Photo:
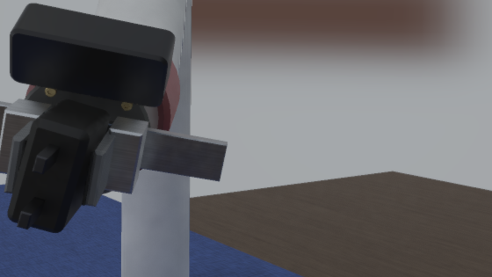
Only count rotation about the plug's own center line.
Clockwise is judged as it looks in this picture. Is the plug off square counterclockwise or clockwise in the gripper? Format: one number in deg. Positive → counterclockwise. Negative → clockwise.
-6

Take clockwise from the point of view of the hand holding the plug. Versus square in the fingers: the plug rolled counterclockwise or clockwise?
Counterclockwise
